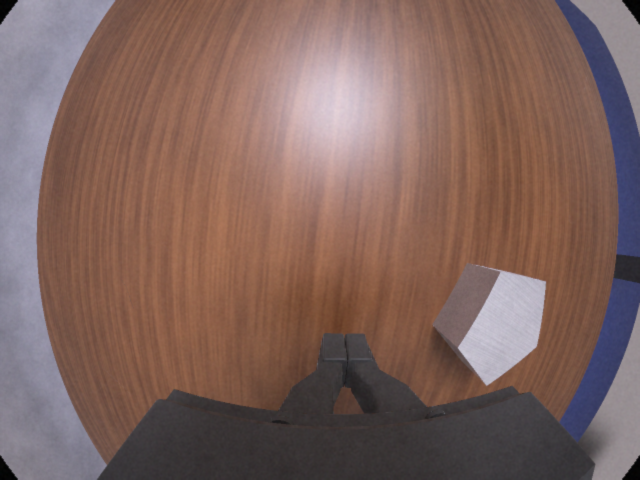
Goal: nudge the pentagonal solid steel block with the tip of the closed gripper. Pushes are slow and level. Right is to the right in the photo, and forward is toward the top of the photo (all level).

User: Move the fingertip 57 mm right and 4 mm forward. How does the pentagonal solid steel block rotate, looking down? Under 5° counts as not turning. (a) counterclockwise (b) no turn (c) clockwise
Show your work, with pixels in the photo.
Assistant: The push goes from [342, 347] to [467, 327].
In the photo, it goes mostly right.
The center of mass is at [494, 320].
The push's line passes through the center of mass.
Pushing right, through the center of mass, slides it with almost no turn.
Answer: b

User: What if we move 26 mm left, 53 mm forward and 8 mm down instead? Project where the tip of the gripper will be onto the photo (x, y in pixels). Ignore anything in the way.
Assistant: [278, 216]

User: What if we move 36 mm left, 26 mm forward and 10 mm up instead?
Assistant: [244, 291]

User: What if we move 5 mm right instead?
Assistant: [354, 347]

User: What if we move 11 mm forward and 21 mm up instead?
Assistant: [349, 349]
